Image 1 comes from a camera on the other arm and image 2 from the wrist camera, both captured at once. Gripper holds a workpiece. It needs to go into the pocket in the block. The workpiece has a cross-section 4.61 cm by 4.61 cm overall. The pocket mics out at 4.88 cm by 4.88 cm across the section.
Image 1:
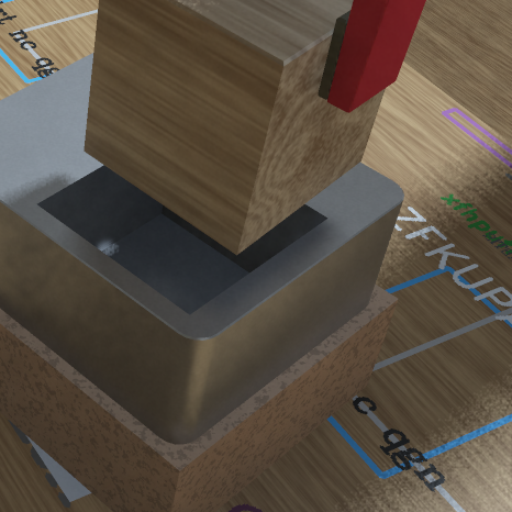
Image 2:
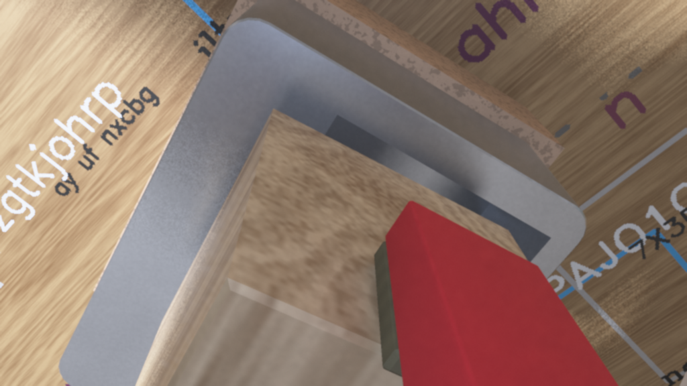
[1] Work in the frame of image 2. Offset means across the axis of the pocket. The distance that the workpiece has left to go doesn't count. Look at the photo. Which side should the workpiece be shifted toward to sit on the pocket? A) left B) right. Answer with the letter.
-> B
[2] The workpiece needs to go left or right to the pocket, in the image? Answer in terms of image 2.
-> Right
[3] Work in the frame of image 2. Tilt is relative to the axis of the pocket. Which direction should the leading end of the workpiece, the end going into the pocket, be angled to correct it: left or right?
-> right
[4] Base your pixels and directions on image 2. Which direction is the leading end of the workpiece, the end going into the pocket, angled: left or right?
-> left
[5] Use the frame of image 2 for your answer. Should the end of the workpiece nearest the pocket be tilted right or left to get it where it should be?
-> right
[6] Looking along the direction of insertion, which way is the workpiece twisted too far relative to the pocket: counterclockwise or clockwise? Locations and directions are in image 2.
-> counterclockwise
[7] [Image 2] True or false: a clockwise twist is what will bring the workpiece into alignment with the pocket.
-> True
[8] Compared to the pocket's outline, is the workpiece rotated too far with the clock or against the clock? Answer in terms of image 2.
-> against
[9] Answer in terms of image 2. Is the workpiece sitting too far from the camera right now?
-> No
